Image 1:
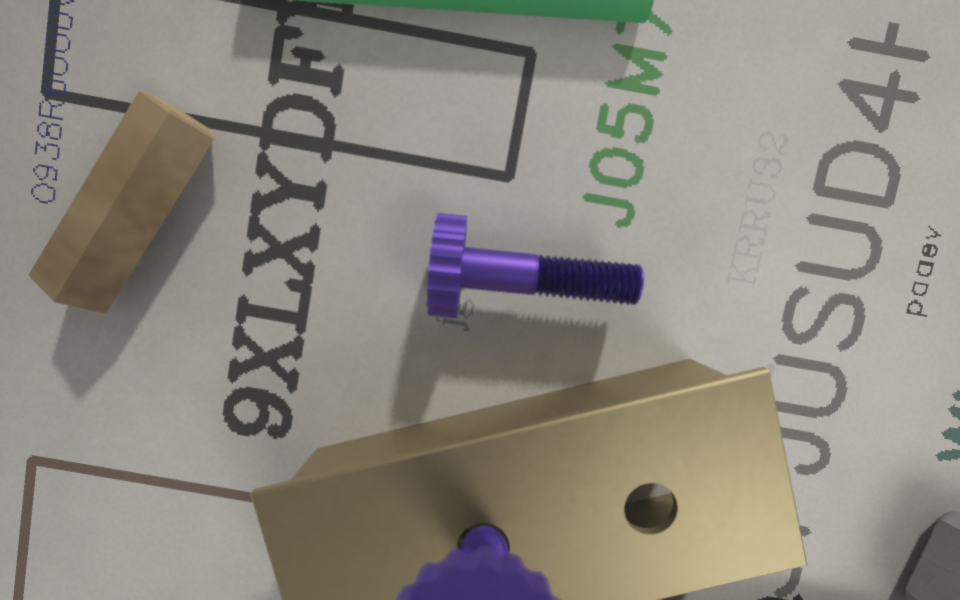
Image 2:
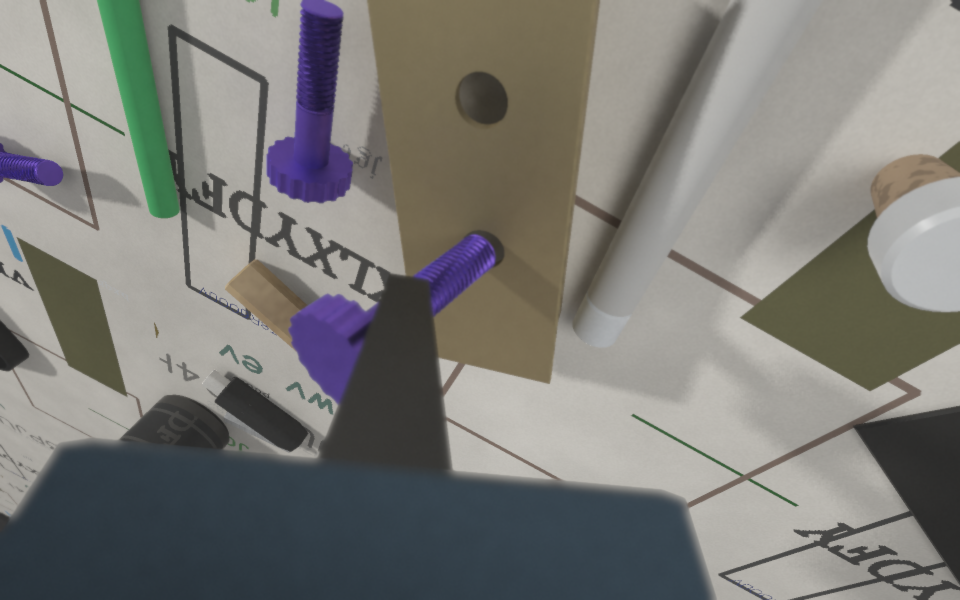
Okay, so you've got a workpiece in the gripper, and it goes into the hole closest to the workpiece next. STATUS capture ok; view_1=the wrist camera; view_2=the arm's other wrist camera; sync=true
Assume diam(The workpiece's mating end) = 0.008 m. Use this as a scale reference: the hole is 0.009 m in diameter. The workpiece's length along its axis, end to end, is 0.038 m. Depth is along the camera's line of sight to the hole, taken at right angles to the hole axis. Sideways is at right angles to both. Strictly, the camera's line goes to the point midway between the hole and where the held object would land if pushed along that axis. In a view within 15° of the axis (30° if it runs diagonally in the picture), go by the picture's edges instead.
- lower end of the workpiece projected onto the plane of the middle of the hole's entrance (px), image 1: x=484, y=546
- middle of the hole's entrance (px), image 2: x=482, y=249
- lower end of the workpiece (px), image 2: x=479, y=251
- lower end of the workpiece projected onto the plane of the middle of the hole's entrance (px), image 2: x=481, y=248
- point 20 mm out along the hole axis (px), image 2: x=447, y=313
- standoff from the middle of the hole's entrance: 1.2 mm
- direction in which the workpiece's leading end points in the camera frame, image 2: [0.57, -0.52, 0.64]
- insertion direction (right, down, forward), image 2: [0.32, -0.62, 0.72]
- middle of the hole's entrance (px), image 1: x=483, y=548
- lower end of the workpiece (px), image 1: x=484, y=550
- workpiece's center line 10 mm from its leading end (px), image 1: x=483, y=571
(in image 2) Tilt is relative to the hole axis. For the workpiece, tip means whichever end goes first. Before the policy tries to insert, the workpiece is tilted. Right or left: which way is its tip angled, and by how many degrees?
Right, 15 degrees
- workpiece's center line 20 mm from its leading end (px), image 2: x=414, y=303
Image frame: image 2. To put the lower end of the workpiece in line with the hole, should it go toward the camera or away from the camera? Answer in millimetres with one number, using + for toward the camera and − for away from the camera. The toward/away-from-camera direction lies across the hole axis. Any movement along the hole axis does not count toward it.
-0.1
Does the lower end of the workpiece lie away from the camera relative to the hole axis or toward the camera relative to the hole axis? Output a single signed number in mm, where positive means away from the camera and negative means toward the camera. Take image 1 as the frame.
-0.3
